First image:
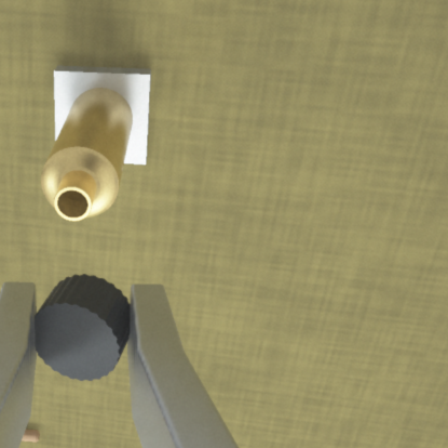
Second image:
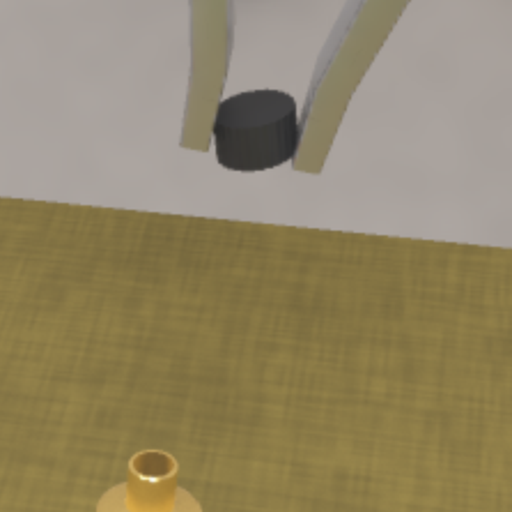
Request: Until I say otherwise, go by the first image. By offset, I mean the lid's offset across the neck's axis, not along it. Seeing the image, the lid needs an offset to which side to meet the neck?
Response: The left
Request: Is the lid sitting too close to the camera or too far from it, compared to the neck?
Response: Too close
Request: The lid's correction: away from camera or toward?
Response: Away from the camera.
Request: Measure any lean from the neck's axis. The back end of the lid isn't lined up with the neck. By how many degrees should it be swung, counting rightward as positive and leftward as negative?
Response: +11°
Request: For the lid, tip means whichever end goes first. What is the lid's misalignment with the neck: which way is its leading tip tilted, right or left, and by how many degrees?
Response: Right, 11 degrees
